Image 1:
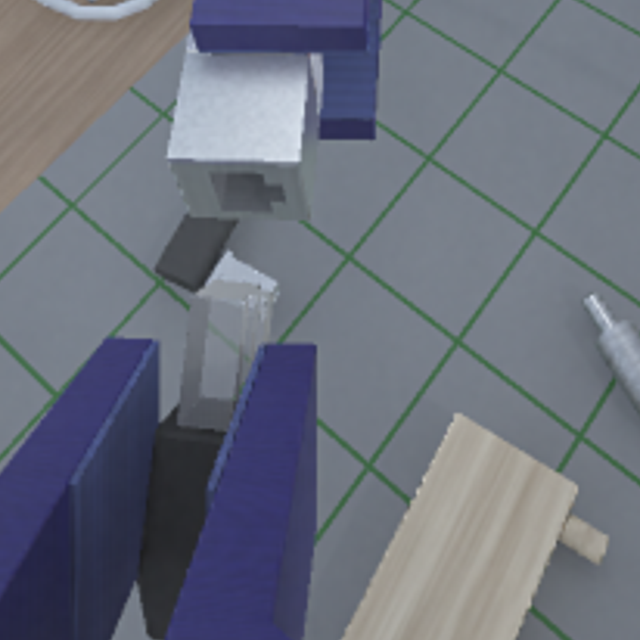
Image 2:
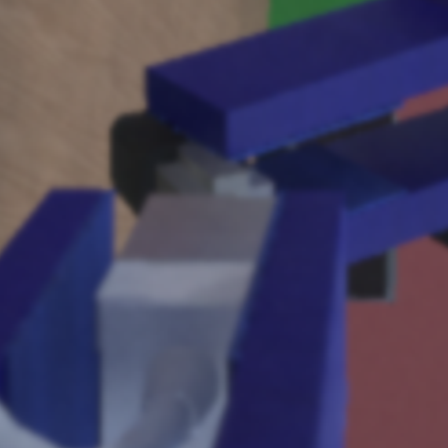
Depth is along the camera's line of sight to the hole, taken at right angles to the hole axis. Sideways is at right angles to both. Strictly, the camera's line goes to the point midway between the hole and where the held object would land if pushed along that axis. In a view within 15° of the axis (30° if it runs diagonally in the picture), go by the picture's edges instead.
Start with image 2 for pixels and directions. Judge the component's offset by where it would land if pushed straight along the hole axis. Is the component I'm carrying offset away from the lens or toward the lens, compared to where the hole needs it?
It's offset away from the lens.
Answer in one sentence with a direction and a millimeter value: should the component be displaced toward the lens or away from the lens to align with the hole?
It should be displaced 0.8 mm toward the lens.
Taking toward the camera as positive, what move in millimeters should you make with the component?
0.8 mm
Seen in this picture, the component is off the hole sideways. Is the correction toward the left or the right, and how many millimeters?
Toward the right, 1.2 mm
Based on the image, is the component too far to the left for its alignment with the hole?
Yes
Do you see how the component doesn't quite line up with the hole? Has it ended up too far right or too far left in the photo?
It's ended up too far left.
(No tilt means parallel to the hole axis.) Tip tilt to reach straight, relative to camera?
15.8° away from the camera.
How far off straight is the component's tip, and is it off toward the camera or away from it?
15.8°, toward the camera
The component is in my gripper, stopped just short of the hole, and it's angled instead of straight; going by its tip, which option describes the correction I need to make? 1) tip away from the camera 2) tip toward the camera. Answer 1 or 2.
1
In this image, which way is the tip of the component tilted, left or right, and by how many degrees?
Right, 26.0 degrees
